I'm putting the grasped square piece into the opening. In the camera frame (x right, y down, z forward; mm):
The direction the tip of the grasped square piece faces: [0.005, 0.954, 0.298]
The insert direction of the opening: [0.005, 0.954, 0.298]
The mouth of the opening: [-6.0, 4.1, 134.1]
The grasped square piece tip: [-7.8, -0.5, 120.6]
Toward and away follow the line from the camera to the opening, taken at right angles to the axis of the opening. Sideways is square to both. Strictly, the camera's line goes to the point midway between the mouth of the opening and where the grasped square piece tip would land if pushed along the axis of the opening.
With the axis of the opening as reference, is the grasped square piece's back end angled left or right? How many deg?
0.0°
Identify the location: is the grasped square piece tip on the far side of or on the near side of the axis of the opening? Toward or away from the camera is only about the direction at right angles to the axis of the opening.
Near side
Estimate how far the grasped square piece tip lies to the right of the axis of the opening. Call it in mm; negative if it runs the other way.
-2.5
